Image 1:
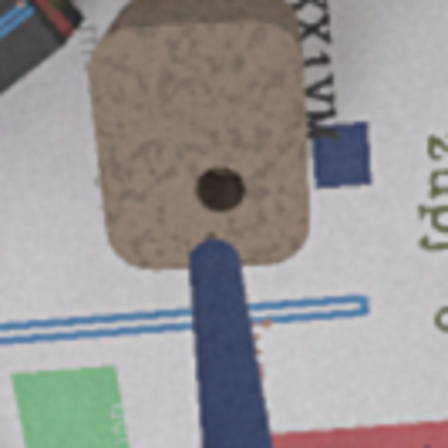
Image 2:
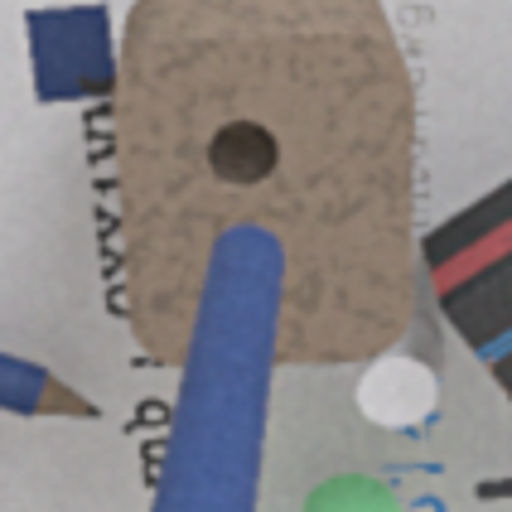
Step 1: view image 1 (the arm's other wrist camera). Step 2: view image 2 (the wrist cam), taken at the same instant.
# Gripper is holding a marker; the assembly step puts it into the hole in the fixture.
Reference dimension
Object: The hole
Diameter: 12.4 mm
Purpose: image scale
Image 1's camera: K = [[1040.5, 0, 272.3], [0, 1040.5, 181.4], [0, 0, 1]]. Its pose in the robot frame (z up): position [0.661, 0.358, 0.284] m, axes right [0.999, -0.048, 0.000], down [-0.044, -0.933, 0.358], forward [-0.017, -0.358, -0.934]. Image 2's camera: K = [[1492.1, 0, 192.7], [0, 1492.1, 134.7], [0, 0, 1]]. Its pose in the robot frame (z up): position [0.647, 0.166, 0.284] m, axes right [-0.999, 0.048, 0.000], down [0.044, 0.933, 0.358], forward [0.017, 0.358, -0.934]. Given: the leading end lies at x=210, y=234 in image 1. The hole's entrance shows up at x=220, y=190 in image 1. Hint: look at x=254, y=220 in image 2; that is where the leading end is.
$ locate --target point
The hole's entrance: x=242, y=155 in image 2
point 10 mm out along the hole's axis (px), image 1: x=218, y=205
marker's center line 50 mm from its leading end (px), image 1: x=225, y=349
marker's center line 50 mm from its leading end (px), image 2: x=227, y=375
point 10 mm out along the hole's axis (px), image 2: x=244, y=177
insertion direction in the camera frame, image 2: [0.00, -0.36, 0.93]
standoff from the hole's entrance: 27.5 mm
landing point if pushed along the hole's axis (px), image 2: x=248, y=156
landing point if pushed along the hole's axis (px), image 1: x=216, y=189

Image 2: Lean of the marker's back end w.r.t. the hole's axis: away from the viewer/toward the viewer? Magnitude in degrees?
toward, 2°

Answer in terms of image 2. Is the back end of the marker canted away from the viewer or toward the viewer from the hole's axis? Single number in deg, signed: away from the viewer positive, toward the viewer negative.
-2

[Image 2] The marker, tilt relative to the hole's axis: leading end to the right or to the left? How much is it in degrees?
right, 6°

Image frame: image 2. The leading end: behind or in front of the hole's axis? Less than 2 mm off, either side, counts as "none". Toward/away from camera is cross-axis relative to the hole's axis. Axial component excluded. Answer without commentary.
none
